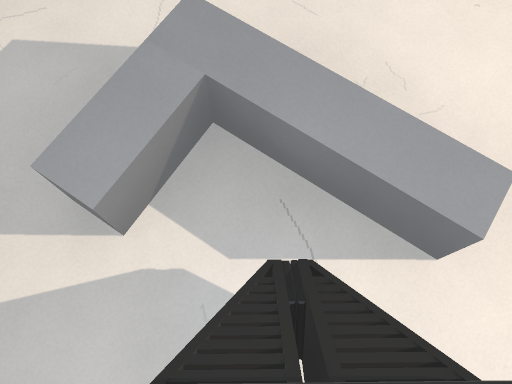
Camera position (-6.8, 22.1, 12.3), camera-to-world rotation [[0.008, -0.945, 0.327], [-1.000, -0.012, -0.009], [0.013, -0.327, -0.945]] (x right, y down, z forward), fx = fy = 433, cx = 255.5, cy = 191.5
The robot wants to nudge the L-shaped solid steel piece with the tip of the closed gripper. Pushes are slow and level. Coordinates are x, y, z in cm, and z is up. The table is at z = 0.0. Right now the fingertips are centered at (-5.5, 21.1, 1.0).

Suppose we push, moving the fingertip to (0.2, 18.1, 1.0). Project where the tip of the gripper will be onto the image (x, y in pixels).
(385, 96)

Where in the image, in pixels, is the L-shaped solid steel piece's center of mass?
(259, 131)

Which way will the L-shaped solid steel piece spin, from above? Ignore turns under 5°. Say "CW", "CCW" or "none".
CCW
